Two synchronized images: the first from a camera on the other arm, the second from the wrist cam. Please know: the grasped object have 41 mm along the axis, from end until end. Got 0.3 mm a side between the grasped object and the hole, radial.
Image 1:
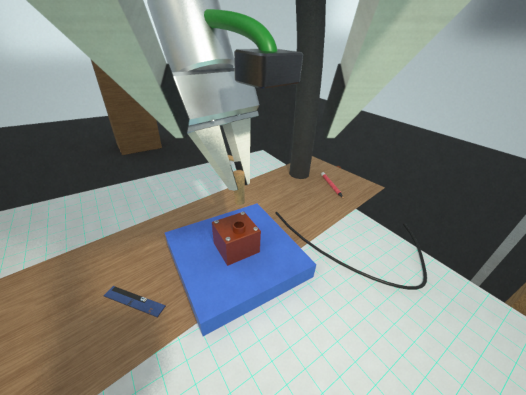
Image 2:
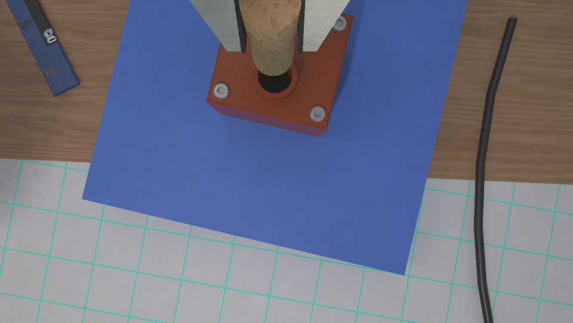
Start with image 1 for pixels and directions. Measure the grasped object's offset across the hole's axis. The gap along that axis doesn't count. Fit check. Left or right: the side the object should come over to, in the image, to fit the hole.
Left
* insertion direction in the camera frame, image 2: [-0.01, 0.02, 1.00]
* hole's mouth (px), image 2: (275, 75)
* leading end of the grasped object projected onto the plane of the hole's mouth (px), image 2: (275, 80)
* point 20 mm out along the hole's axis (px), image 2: (273, 64)
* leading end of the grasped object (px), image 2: (273, 56)
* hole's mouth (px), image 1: (239, 224)

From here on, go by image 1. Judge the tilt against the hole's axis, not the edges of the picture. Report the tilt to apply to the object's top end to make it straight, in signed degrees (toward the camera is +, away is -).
+2.6°

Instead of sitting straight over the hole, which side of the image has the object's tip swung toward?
Right

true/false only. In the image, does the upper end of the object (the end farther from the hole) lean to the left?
true
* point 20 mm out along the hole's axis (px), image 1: (238, 212)
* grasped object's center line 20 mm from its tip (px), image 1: (239, 188)
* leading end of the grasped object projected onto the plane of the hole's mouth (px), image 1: (240, 225)

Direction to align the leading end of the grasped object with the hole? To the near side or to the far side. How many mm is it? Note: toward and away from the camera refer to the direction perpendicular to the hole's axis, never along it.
1.4 mm to the far side
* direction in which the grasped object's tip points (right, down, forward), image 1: [-0.01, 0.85, 0.53]
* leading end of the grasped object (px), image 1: (239, 202)
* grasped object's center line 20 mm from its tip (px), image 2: (271, 33)
